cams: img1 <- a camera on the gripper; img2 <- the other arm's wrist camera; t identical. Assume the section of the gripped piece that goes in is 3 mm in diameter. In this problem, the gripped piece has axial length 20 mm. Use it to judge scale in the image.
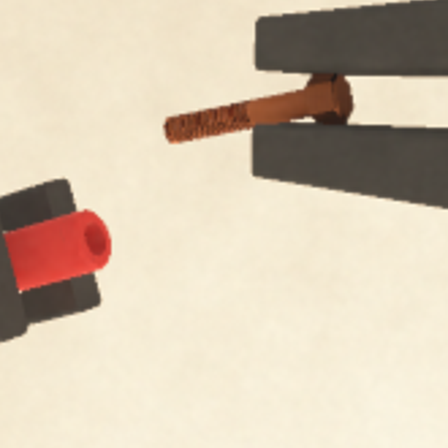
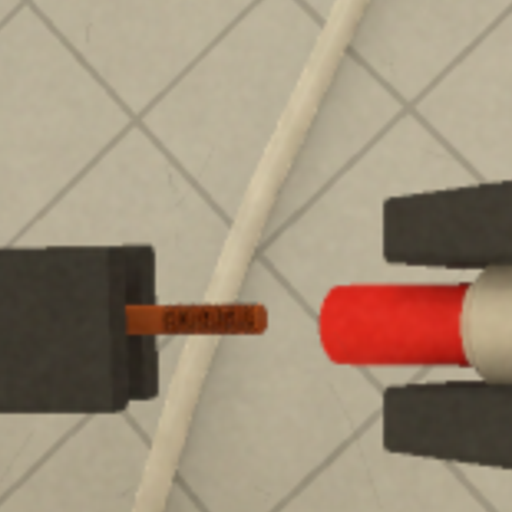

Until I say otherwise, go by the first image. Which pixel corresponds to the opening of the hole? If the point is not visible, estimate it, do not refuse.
x=95, y=238
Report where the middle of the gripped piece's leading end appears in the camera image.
x=170, y=130
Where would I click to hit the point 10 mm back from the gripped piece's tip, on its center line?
x=255, y=113
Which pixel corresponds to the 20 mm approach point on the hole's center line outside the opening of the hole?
x=255, y=193
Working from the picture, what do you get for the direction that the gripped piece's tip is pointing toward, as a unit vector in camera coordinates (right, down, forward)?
[-0.86, 0.18, 0.48]
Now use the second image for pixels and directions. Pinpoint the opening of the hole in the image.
x=335, y=324
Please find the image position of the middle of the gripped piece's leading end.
x=261, y=319
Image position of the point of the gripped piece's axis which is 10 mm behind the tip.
x=166, y=319
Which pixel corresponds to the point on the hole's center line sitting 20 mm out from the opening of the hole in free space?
x=138, y=324
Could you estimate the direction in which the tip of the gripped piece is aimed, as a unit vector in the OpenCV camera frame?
[0.92, 0.00, -0.40]
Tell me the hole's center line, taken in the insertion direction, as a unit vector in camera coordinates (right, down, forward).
[0.87, 0.00, -0.49]
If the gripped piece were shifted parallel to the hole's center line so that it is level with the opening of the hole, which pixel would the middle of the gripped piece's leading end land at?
x=381, y=318
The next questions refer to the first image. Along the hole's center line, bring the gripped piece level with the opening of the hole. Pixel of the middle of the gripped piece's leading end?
x=76, y=160
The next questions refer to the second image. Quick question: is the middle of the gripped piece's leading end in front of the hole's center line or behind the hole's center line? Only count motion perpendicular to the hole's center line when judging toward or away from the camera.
Behind
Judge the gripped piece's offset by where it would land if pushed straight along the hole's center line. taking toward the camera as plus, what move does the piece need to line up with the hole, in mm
+8.7 mm
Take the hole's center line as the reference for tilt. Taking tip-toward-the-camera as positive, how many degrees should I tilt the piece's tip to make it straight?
6 degrees
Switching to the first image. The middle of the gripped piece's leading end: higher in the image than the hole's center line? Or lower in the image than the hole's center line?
Higher
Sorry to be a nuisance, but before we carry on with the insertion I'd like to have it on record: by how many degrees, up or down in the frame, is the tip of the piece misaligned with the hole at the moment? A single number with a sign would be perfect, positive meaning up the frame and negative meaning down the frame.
+6°
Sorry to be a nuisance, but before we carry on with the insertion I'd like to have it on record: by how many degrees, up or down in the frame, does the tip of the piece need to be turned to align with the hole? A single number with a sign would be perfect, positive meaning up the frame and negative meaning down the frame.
-6°
